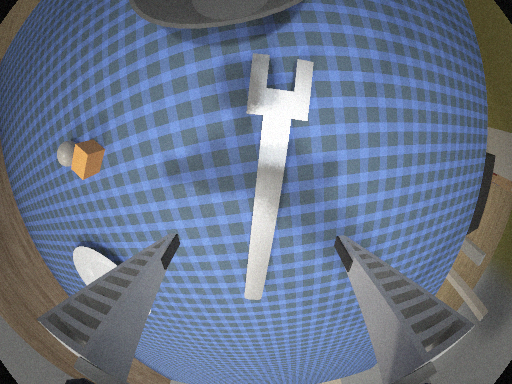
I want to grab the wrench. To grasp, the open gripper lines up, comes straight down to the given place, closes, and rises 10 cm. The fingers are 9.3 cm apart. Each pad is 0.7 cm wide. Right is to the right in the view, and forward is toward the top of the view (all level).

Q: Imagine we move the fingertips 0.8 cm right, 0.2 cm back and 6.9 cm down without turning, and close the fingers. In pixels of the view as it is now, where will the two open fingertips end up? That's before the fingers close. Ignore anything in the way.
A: (215, 197) and (317, 198)

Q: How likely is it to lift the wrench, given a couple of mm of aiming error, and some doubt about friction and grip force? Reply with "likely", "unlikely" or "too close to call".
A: too close to call
